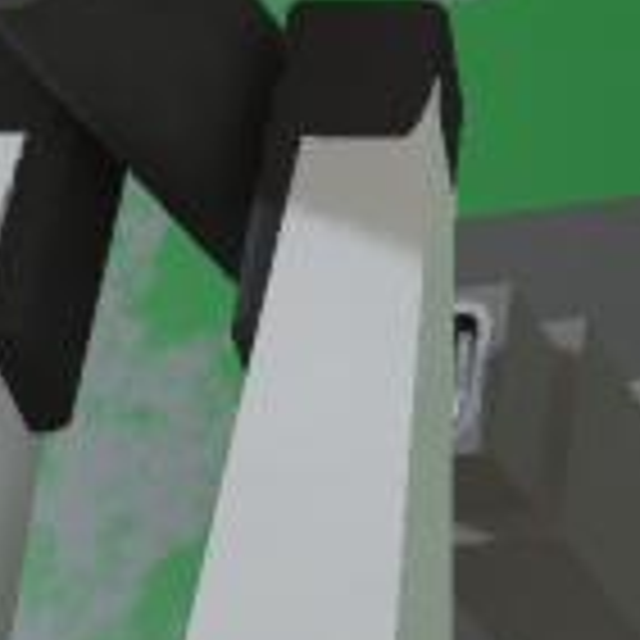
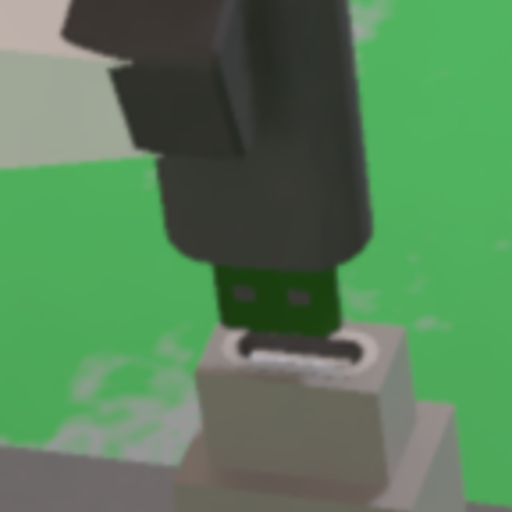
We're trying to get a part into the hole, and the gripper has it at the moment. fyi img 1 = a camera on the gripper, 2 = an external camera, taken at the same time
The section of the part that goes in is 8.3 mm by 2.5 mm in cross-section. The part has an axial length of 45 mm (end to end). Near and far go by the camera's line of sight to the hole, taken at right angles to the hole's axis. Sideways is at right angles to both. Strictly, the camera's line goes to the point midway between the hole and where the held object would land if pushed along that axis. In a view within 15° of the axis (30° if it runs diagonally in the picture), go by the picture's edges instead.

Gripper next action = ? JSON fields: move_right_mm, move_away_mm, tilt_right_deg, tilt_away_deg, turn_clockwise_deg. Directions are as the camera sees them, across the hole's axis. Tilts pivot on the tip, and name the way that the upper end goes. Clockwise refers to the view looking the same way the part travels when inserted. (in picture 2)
{"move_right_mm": 0.9, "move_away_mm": -0.5, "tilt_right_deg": -1, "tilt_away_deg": -2, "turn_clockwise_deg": 3}
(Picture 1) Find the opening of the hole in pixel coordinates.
(453, 370)
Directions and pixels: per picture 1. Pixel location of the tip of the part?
(438, 370)
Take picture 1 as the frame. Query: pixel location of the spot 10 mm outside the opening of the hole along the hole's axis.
(389, 287)
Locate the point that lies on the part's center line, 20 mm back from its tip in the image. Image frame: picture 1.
(288, 192)
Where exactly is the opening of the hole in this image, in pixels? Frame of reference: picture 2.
(299, 349)
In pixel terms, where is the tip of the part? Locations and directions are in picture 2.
(281, 325)
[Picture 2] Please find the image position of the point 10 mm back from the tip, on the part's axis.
(265, 198)
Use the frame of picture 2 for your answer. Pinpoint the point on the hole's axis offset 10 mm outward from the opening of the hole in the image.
(282, 227)
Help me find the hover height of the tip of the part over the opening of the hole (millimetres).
1.8
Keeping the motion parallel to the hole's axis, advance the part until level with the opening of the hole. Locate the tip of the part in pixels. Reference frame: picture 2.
(284, 346)
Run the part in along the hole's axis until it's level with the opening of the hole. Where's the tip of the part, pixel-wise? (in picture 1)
(449, 384)
